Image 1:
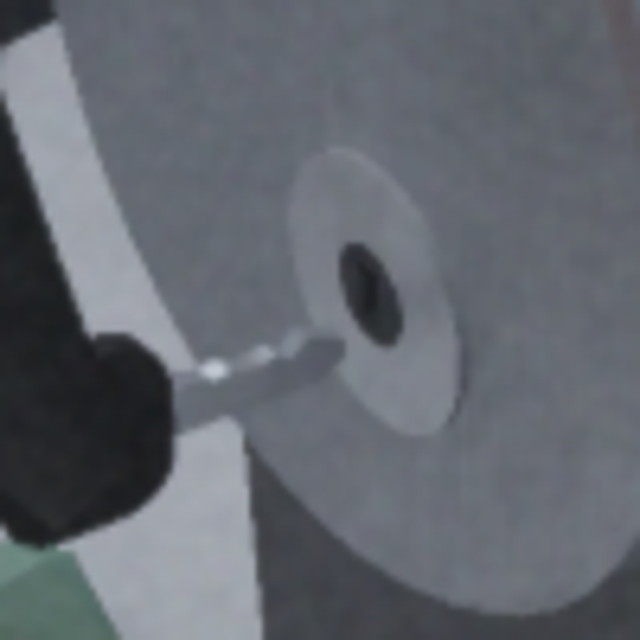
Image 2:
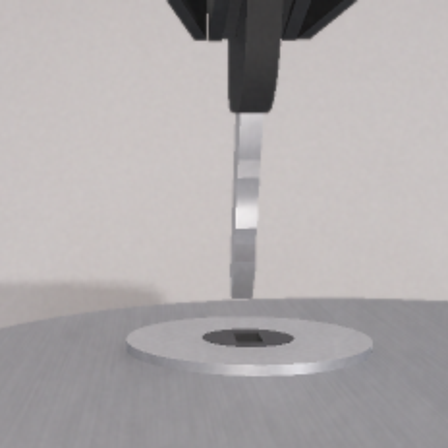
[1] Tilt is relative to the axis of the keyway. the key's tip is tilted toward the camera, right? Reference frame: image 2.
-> no
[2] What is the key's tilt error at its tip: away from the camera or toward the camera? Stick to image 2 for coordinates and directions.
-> The tip is off by 3.1° away from the camera.
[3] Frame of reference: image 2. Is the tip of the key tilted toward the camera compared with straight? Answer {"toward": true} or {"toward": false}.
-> {"toward": false}
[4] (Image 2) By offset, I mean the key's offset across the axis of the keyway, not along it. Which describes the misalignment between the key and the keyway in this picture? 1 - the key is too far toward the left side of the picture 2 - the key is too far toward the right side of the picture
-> 1
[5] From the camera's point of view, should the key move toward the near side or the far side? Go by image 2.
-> Toward the near side.
